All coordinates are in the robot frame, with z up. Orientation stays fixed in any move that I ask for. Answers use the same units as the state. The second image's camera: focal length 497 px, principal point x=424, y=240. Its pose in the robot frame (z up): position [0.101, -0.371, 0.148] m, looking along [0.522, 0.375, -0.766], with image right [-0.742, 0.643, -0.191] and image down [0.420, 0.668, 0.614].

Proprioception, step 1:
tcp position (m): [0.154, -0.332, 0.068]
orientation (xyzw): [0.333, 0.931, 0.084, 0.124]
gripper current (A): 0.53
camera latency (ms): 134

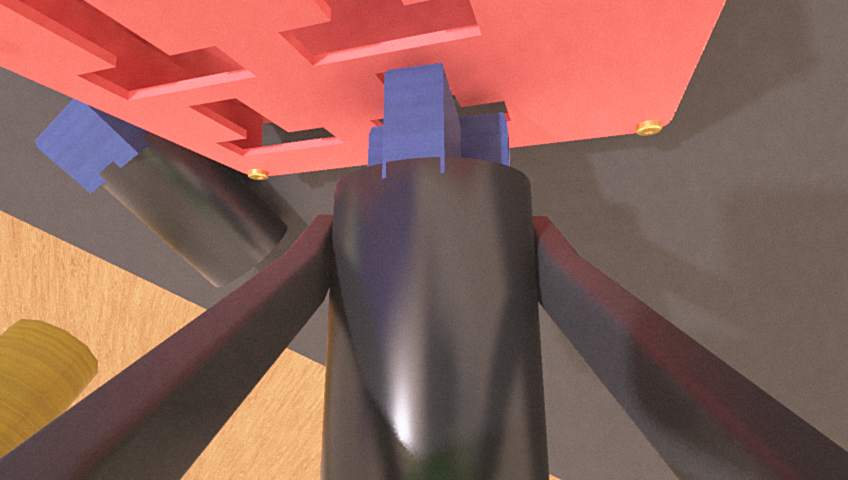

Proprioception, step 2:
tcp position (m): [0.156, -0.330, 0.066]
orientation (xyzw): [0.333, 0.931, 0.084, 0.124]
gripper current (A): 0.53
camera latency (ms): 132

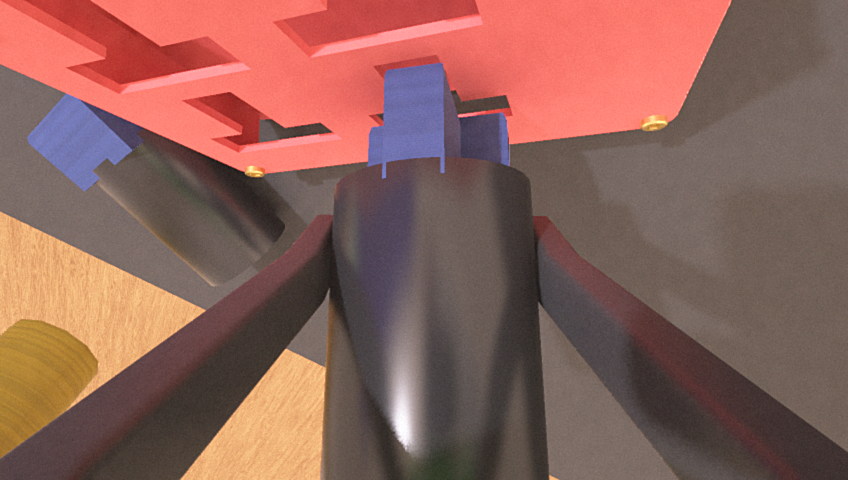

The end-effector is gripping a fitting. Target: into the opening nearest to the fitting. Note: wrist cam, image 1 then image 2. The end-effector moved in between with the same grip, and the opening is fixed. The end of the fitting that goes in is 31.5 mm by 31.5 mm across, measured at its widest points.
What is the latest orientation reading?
[0.333, 0.931, 0.084, 0.124]

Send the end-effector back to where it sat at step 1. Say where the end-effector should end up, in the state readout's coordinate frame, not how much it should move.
[0.154, -0.332, 0.068]
